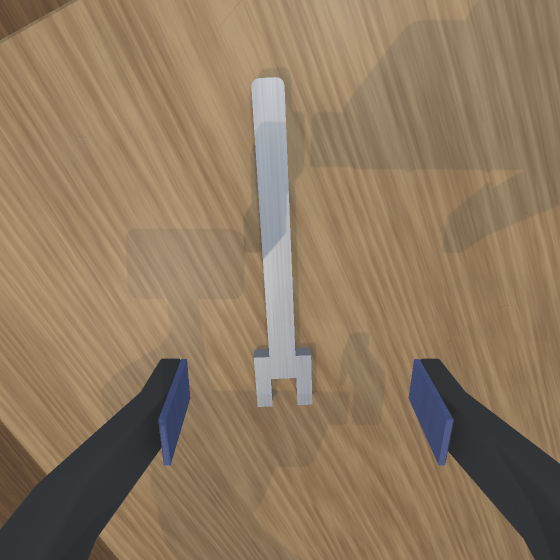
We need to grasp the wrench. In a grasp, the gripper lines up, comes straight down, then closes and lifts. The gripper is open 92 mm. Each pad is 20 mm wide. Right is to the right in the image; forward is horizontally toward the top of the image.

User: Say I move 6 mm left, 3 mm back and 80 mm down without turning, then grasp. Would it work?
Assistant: Yes
